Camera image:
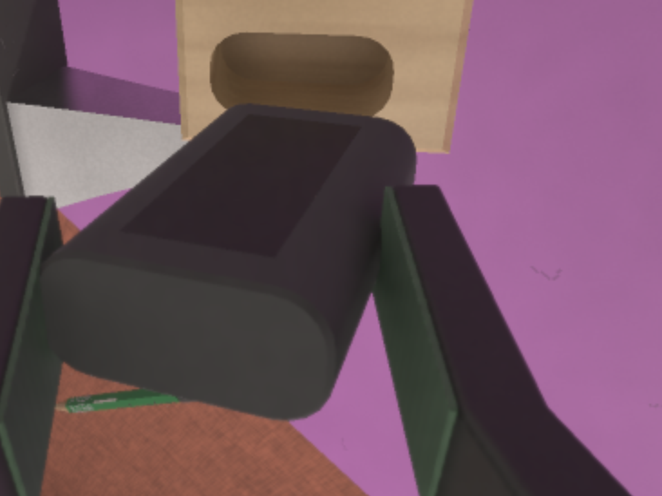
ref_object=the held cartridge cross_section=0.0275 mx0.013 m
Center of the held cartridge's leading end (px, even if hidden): [311, 155]
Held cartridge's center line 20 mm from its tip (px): [266, 215]
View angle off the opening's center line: 24°
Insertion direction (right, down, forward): [0.14, -0.54, 0.83]
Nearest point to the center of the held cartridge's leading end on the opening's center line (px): [290, 153]
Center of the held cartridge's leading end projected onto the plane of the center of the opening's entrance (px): [317, 79]
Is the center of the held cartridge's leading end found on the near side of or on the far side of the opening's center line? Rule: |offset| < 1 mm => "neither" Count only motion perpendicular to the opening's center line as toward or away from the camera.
neither
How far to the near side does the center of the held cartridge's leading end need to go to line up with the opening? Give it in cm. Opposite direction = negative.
0.00
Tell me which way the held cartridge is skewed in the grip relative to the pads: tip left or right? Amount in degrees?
21° right
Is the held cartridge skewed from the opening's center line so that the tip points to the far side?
Yes
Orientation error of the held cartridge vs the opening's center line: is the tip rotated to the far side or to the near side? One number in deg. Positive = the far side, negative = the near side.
8
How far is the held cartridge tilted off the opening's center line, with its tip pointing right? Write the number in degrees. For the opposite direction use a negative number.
13
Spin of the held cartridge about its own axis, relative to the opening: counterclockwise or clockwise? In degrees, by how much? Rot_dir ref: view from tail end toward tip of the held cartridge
1° counterclockwise
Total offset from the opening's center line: 0.28 cm
